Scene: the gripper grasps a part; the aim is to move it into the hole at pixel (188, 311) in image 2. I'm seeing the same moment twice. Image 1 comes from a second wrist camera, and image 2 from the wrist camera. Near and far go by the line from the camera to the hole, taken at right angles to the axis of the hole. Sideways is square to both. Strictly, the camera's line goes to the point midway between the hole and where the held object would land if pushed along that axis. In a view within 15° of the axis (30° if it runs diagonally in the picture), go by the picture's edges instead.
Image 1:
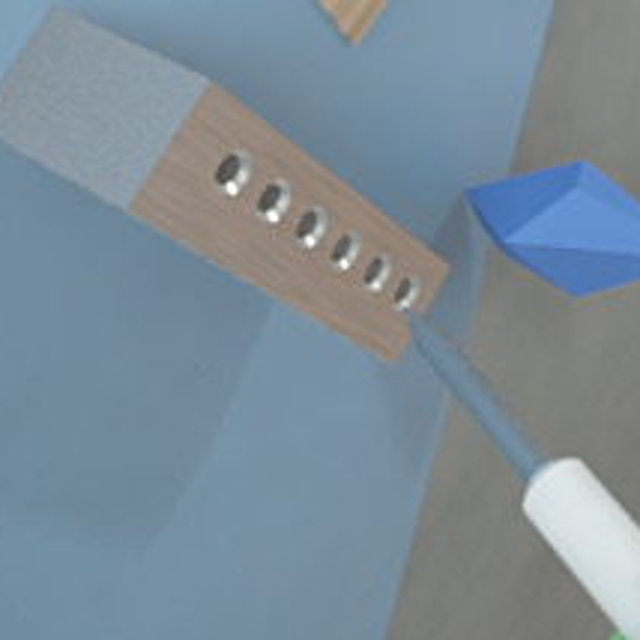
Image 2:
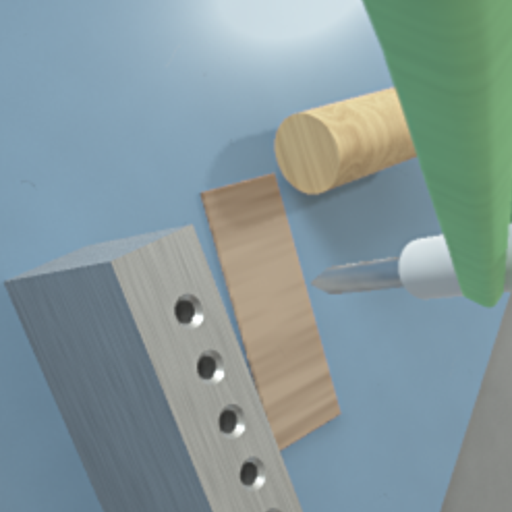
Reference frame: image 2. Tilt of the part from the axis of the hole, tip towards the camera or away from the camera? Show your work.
Tip at (312, 283)
30 mm back along its center line: (398, 272)
If it were straight, that would be at (439, 264)
The difference has a component of 33.9 px towards the camera
At about 3.53 px/mm, that's 33.9 / 3.53 = 9.6 mm
Its back end leans asin(9.6 / 30) = 19° that way, so its tip points away from the camera
Answer: Away
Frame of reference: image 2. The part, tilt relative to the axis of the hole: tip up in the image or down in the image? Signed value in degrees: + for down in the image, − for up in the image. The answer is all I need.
-1
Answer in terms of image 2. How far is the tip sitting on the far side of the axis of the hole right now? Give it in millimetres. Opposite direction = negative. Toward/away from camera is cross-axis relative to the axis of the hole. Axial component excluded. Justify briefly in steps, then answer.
Image 2: tip at (312, 283), hole at (188, 311)
Image 1: tip at (404, 307), hole at (233, 172)
Let g be the gap along the axis, d the offset away from image 2's camera, and s the offset downward in image 2
s ≈ -2.1 mm
In image 2 it looks 22.8 mm out along the axis: 0.65 g + 0.76 d + 0.01 s = 22.8
In image 1 it looks 6.1 mm across the axis (down is positive): -0.93 d + 0.37 s = 6.1
Solving: g = 43.8 mm, d = -7.4 mm
Answer: -7.4
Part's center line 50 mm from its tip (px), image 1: (611, 556)
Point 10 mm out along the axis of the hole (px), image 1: (276, 195)
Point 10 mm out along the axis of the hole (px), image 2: (220, 307)
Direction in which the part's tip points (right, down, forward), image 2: [-0.63, 0.09, 0.77]
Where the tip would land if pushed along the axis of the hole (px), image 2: (160, 305)
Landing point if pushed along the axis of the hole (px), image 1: (198, 197)
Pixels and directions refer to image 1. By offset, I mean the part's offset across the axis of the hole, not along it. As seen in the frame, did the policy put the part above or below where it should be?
Below
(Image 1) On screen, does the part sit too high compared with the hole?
No
